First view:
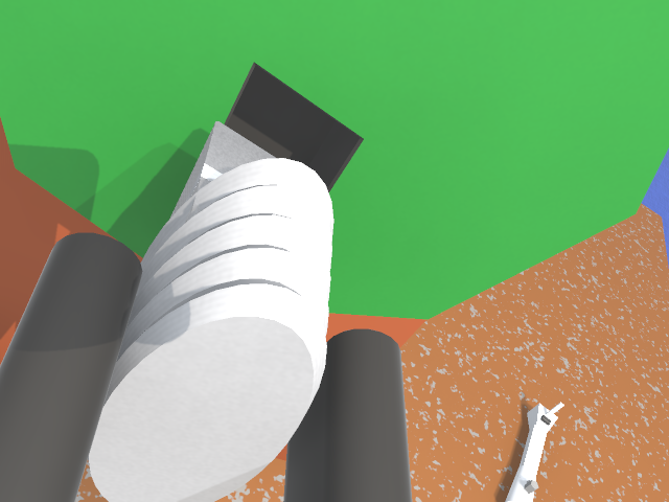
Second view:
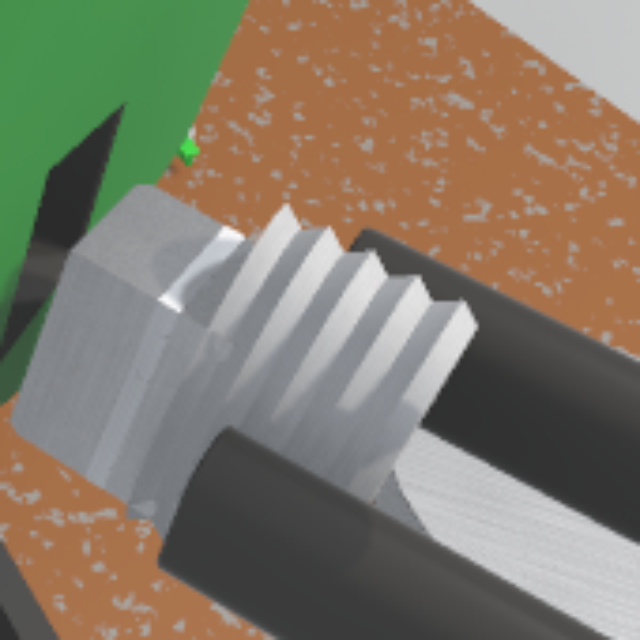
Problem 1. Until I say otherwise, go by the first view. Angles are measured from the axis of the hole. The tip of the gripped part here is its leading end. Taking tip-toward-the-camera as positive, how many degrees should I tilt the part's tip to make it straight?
-2 degrees
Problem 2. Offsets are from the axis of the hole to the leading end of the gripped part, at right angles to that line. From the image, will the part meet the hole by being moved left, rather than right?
No
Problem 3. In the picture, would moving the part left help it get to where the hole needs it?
No
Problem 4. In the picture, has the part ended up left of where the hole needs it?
Yes
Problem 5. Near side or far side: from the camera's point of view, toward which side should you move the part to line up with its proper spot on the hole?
Near side
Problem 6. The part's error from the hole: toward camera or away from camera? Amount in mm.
Away from camera, 5.1 mm.
